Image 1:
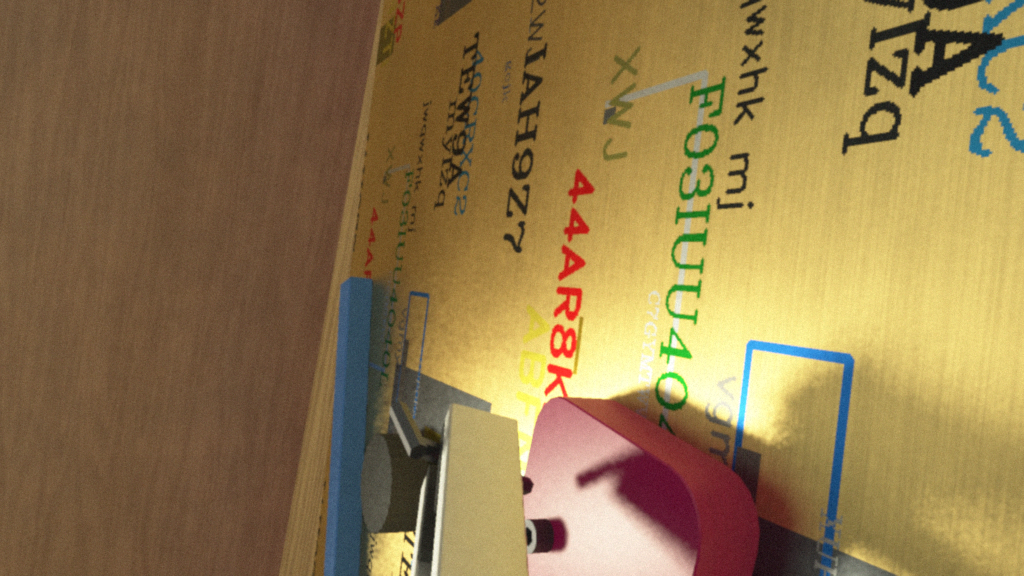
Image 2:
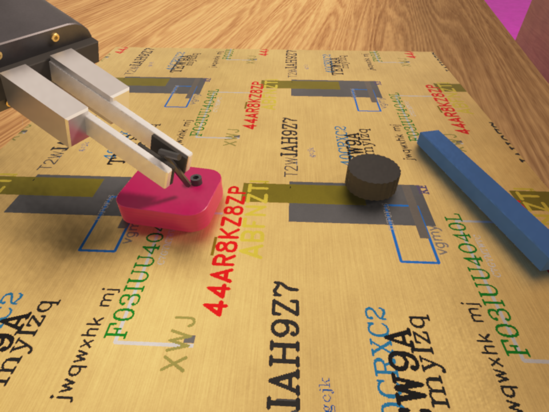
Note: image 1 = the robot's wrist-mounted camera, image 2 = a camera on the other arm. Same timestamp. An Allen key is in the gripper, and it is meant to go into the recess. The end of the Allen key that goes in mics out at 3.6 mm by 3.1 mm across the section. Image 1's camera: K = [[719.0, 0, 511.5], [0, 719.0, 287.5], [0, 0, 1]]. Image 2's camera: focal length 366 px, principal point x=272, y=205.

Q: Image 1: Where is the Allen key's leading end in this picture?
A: x=528, y=486

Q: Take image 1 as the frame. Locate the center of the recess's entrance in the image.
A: x=527, y=536

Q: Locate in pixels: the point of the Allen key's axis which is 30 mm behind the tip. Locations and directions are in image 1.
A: x=419, y=446

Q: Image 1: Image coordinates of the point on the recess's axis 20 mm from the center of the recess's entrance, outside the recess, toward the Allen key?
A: x=439, y=541

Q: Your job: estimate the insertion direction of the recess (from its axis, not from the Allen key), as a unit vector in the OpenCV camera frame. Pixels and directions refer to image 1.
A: [0.88, 0.11, 0.47]

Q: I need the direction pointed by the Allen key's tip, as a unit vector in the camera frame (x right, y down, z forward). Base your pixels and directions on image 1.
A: [0.67, 0.41, 0.62]

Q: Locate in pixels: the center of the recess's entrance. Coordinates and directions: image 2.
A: x=195, y=177

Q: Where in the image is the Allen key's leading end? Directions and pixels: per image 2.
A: x=188, y=185

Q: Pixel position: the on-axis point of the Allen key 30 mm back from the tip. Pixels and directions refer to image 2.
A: x=163, y=153

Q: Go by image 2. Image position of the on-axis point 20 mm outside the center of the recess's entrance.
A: x=191, y=149

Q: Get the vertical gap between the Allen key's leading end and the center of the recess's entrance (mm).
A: 2 mm

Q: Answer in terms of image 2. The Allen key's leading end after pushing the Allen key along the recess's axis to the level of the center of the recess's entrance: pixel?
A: x=189, y=188

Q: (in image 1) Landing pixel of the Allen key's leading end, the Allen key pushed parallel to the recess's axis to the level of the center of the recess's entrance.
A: x=537, y=486

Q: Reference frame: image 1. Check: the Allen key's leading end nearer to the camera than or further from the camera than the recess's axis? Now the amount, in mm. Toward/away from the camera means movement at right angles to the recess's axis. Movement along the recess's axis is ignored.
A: Nearer, 5 mm

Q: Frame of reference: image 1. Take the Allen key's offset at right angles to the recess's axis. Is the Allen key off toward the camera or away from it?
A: toward

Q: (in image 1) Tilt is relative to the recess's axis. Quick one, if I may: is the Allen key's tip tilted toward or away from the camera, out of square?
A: Away

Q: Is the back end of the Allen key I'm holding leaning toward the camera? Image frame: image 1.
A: Yes.

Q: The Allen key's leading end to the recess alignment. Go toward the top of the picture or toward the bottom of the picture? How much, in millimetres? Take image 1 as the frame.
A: Down, 10 mm

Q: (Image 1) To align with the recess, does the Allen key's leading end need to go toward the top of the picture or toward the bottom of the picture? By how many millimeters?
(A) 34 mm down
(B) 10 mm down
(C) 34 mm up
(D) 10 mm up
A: B

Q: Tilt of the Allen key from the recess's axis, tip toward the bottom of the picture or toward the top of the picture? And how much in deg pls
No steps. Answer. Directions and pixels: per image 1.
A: Down, 13.5°

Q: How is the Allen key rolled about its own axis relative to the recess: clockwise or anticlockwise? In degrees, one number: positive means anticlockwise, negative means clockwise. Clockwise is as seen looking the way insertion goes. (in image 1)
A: -17.1

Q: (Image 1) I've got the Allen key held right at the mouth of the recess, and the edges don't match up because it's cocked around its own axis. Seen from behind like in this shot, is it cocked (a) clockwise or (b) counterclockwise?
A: a

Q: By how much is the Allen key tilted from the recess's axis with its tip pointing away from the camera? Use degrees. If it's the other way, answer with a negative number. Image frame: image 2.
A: 14.5

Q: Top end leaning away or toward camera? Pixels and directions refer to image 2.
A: toward
